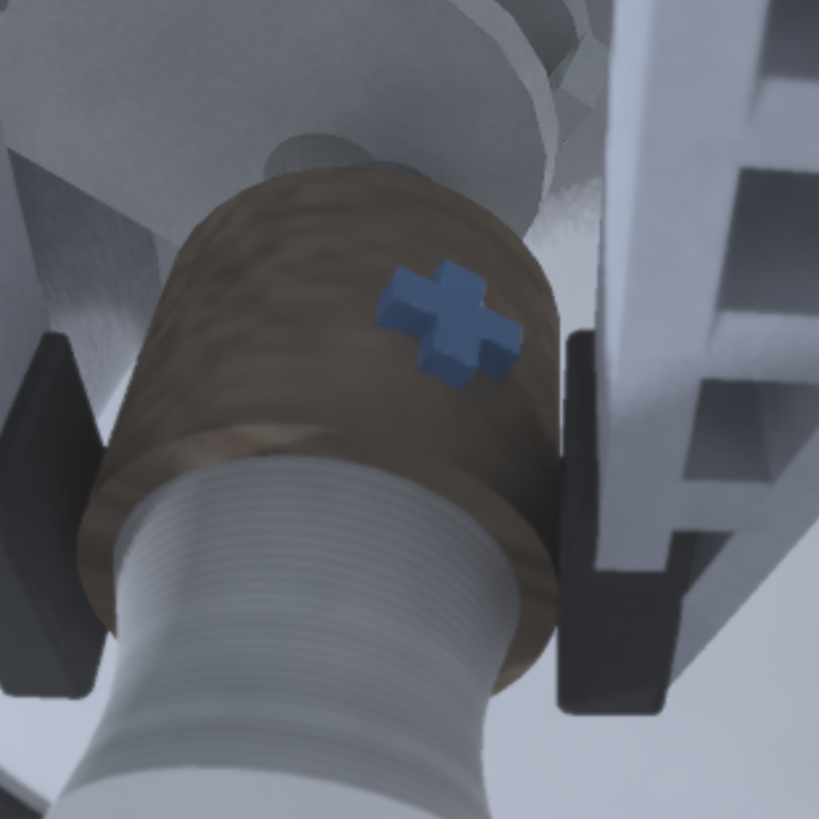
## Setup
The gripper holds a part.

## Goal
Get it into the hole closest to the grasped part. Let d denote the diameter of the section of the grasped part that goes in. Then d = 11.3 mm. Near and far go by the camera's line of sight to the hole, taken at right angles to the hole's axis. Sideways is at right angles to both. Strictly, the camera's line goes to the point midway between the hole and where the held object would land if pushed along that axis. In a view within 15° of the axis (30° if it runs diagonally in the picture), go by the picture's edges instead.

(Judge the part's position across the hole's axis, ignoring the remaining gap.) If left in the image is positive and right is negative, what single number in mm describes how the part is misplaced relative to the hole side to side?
-4.5 mm
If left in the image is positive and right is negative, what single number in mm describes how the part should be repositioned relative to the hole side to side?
+4.5 mm
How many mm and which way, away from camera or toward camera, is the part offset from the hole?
2.9 mm toward the camera.
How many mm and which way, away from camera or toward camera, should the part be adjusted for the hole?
2.9 mm away from the camera.
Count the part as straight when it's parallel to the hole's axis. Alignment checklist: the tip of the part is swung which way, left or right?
left
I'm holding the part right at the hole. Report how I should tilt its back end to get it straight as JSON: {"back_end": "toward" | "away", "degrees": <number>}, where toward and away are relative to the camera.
{"back_end": "away", "degrees": 7}
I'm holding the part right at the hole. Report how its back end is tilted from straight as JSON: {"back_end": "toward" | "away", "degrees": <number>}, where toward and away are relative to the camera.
{"back_end": "toward", "degrees": 7}
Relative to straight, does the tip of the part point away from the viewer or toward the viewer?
away
